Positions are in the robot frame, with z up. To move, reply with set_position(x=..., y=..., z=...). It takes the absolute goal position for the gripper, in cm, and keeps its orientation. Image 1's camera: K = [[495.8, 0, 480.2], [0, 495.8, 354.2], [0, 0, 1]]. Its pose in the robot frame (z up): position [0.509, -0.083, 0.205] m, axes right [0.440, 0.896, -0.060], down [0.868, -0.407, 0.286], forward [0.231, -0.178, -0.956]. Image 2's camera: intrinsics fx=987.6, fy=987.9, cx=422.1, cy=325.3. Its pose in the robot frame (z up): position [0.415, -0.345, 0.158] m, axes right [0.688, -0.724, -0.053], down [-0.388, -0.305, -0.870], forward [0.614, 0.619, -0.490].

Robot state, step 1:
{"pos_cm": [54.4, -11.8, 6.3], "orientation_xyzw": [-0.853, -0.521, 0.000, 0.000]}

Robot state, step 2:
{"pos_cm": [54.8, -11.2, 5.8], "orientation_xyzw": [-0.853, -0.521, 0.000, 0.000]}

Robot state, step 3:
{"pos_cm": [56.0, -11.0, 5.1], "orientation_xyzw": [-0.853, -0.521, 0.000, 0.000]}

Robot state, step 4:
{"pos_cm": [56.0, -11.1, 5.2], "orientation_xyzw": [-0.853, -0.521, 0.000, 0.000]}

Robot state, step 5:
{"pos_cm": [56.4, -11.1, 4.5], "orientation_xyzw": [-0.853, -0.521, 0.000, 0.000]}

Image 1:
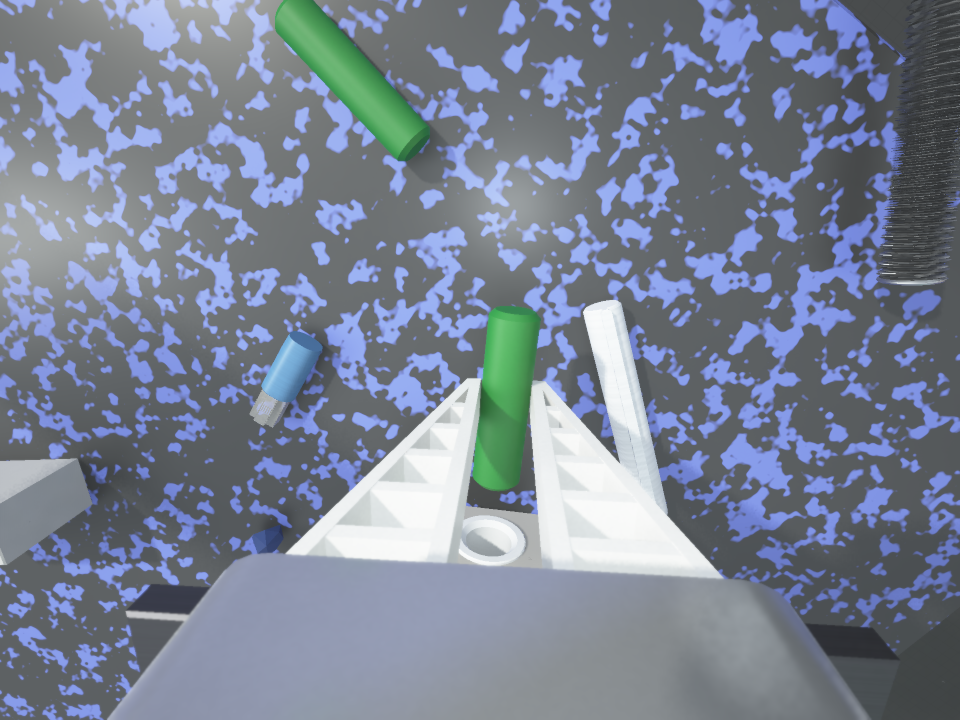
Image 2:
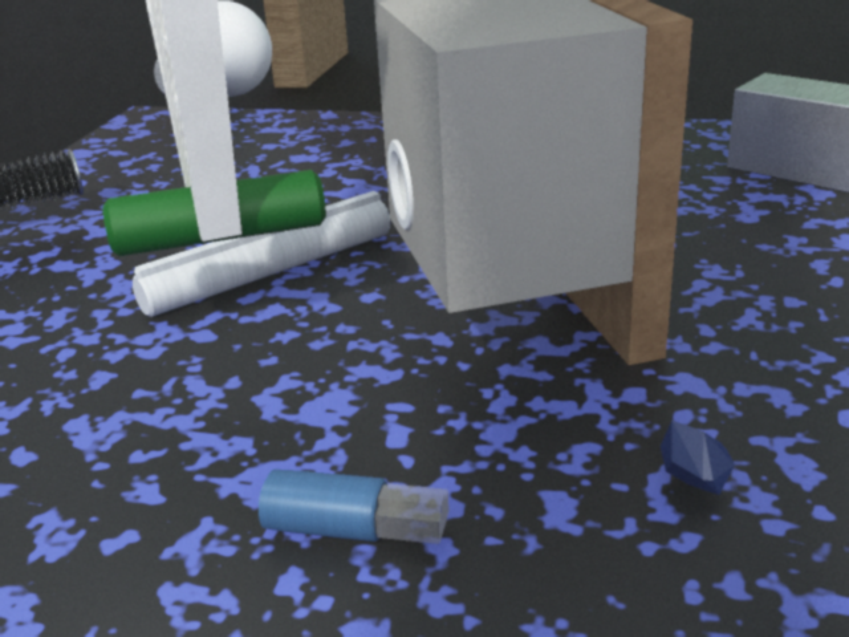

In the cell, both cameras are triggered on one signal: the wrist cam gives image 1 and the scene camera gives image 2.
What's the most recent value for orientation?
[-0.853, -0.521, 0.000, 0.000]
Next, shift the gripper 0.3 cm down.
set_position(x=56.4, y=-11.1, z=4.2)
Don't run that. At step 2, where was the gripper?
[54.8, -11.2, 5.8]
